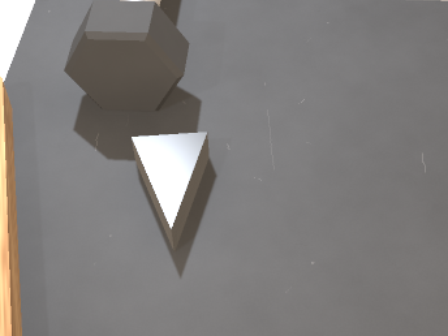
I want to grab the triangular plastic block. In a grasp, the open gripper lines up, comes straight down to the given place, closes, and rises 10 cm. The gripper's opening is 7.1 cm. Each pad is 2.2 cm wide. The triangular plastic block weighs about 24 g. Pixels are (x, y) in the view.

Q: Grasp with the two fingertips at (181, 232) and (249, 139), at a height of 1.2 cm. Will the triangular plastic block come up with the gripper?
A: No
